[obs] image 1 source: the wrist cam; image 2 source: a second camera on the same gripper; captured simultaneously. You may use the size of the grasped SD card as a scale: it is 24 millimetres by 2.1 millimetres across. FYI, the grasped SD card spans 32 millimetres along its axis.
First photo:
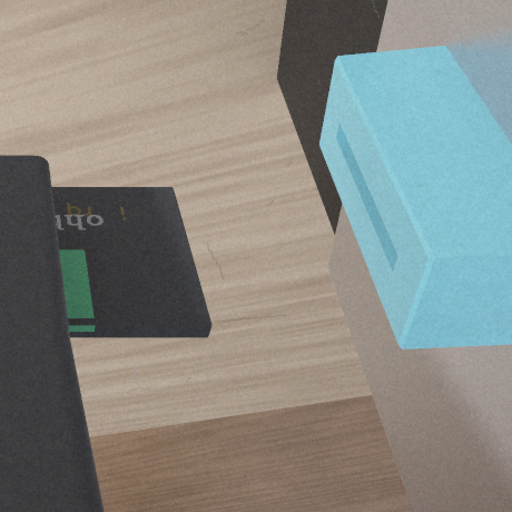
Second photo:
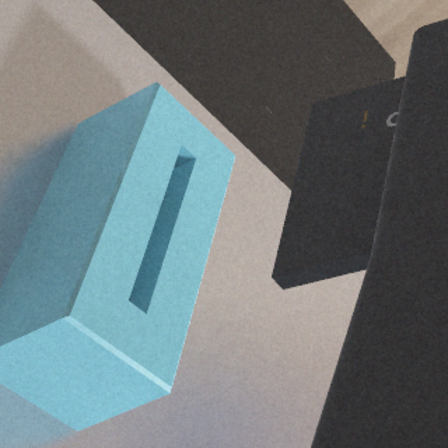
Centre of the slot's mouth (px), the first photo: (364, 191)
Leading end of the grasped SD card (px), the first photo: (190, 256)
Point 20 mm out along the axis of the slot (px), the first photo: (197, 203)
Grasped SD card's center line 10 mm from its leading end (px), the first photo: (108, 256)
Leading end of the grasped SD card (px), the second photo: (297, 189)
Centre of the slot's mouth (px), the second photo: (165, 223)
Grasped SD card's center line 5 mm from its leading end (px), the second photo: (340, 177)
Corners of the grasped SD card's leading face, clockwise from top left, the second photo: (311, 103), (320, 116), (281, 290), (269, 277)
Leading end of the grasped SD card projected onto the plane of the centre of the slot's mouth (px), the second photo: (137, 263)
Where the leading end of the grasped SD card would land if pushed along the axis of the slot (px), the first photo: (379, 244)

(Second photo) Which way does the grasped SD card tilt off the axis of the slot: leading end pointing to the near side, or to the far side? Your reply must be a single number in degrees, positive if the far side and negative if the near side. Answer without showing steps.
-2

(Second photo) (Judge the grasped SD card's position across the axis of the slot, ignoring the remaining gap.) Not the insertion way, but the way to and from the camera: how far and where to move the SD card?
7 mm farther from the camera

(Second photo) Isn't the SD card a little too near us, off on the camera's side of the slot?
Yes

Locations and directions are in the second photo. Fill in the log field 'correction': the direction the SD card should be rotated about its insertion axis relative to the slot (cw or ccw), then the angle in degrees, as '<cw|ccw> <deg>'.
cw 2

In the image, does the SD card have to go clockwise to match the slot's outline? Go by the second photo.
Yes.

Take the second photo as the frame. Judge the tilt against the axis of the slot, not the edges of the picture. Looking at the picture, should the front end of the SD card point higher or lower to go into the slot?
lower

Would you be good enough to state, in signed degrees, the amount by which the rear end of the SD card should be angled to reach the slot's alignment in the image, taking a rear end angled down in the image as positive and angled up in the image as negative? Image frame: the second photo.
-9°

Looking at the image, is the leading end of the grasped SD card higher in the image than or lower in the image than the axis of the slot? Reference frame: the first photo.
Lower

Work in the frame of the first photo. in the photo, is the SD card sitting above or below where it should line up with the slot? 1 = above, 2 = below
2
